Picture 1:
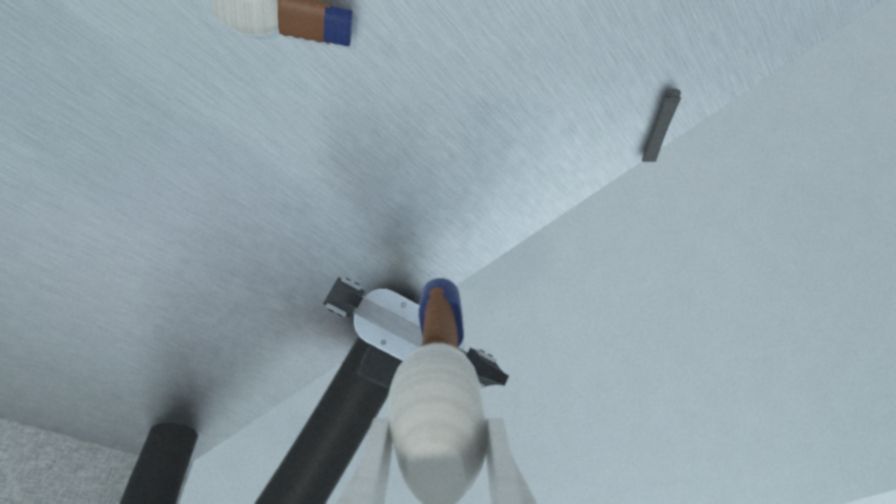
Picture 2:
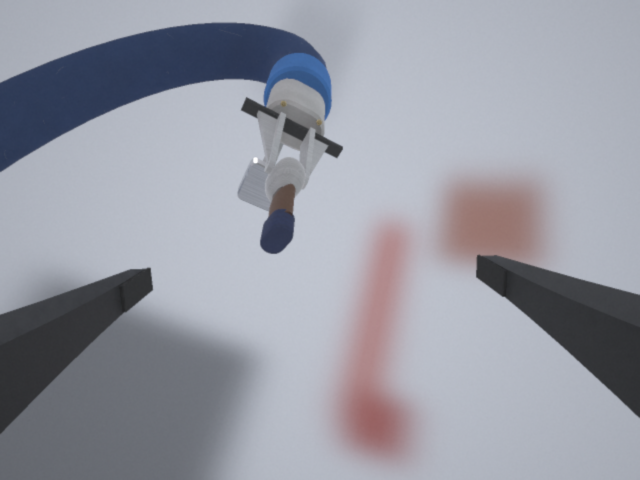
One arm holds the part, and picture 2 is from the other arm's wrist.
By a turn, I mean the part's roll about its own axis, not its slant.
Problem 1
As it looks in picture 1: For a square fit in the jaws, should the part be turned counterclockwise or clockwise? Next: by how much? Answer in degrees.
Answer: 8.6 deg clockwise
